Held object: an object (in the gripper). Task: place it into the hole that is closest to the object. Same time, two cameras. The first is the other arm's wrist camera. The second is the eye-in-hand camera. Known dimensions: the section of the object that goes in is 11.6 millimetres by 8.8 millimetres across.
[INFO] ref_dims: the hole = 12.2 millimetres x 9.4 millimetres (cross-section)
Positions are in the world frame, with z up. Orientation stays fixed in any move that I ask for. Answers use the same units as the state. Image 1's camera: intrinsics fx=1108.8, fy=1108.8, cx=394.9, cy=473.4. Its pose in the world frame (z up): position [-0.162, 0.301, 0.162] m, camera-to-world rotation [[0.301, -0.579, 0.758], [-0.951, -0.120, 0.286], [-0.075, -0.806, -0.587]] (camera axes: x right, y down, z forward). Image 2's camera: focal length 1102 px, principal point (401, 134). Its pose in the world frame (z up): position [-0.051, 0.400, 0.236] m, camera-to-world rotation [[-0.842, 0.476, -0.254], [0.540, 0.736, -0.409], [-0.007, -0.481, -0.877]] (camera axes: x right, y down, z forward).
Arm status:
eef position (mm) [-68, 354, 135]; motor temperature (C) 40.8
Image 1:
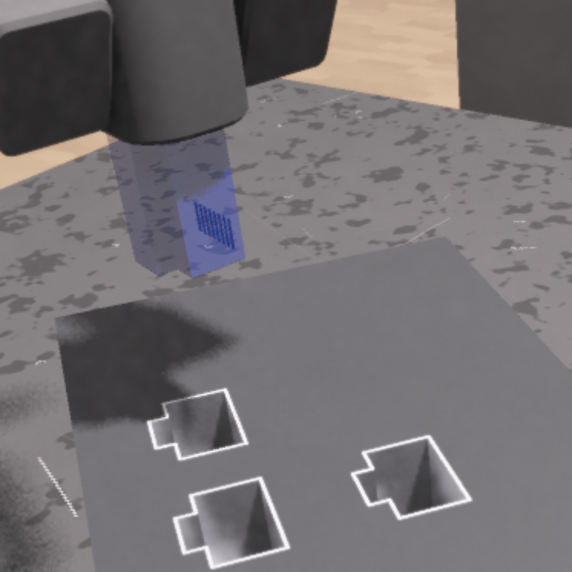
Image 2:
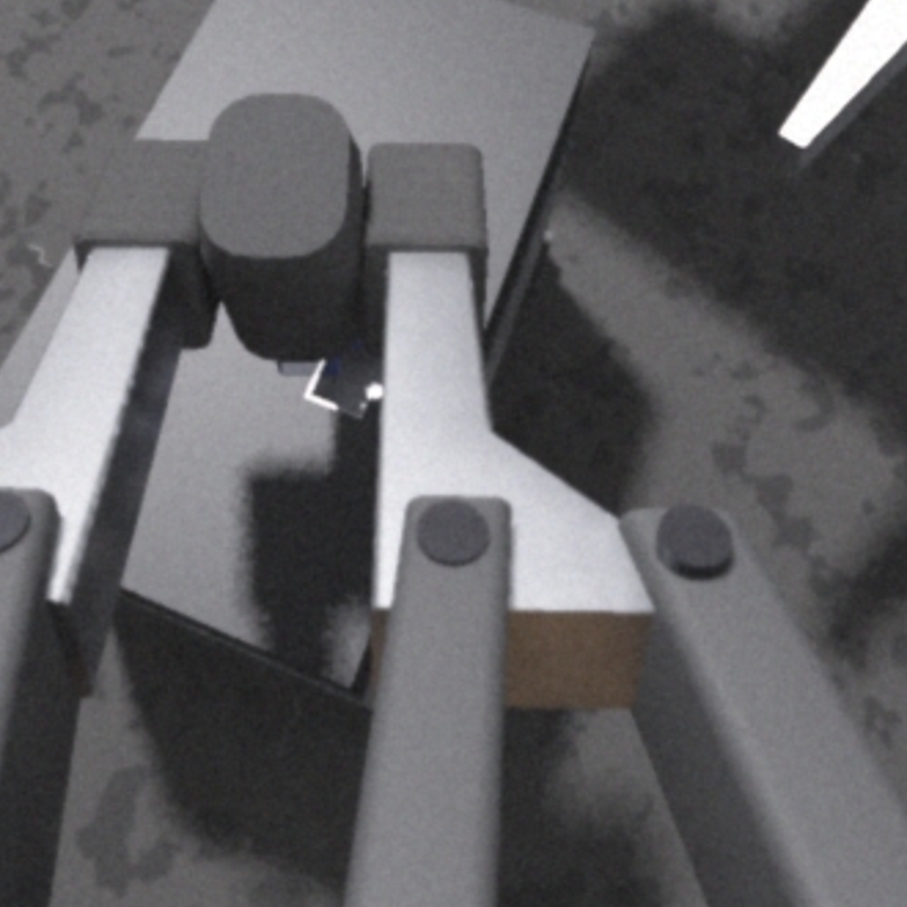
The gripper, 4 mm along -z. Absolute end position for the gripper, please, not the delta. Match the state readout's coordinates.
[-68, 354, 131]
